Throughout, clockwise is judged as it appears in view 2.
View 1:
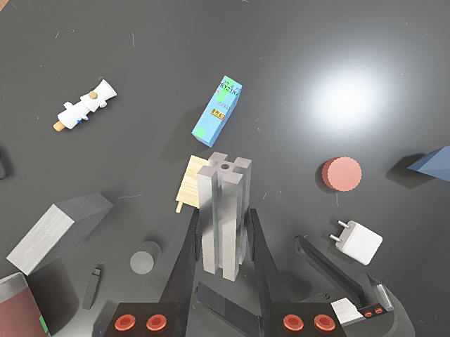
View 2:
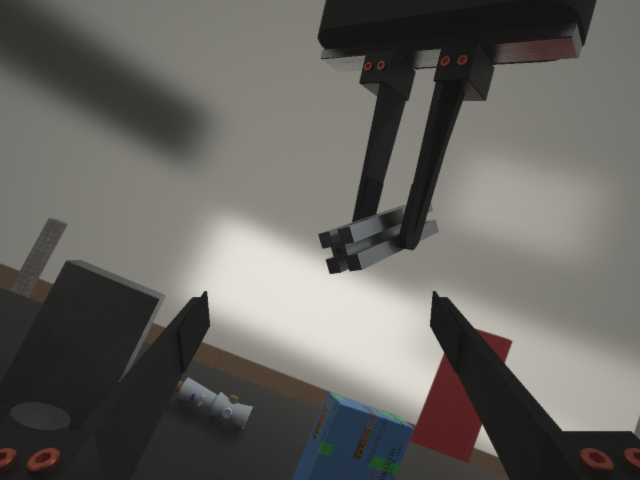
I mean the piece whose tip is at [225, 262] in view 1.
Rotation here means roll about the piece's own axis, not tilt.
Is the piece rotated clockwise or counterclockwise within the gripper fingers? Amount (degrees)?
Counterclockwise, 22°
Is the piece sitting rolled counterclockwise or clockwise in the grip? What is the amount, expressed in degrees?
Counterclockwise, 22°
